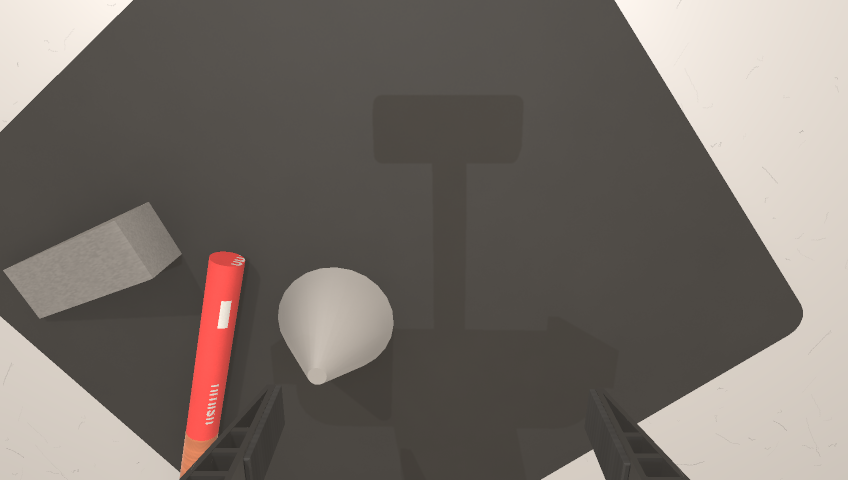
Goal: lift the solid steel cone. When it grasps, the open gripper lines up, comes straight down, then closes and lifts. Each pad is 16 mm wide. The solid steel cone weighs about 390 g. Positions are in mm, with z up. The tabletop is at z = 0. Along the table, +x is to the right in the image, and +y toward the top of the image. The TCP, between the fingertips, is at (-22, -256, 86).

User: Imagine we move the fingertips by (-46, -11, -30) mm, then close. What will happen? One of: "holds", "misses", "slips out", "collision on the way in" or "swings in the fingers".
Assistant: misses

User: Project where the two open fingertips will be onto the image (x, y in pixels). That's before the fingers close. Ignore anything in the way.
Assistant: (192, 381) and (450, 385)

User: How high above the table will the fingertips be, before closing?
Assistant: 56 mm

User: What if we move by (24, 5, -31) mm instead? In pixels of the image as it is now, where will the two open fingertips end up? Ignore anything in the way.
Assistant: (361, 344) and (626, 348)

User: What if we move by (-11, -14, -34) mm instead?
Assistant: (279, 383) and (533, 386)
